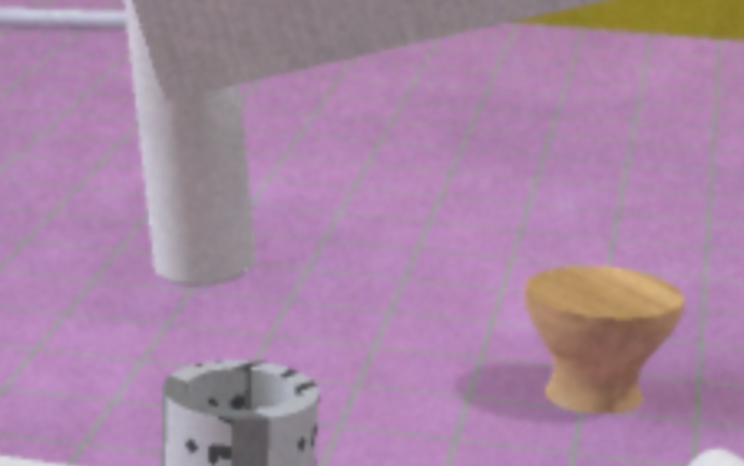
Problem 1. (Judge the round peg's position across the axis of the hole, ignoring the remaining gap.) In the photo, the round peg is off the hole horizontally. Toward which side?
The left side

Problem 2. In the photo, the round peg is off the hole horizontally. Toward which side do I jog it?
The right side

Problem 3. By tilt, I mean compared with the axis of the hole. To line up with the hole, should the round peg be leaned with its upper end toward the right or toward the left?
Its upper end should be leaned toward the right.

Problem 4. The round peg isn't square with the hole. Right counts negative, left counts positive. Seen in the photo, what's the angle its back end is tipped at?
7.2°

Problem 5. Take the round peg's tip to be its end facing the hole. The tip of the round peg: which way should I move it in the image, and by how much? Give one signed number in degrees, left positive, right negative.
7.2°
